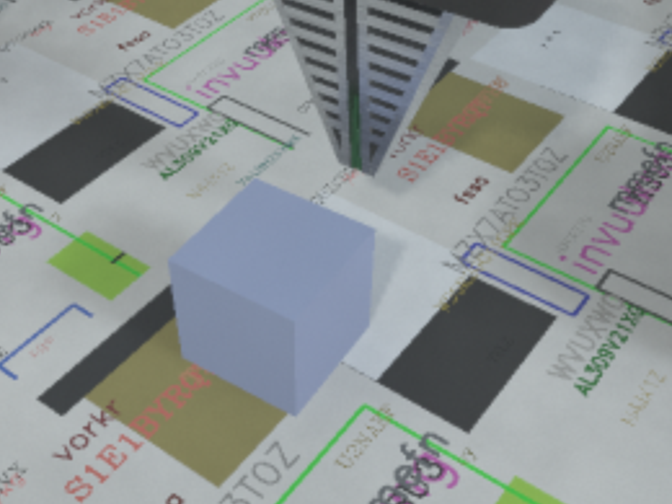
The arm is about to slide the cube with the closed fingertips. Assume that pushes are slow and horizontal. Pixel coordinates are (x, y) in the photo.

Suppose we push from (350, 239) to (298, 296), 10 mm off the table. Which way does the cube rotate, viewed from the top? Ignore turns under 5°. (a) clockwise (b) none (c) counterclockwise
b
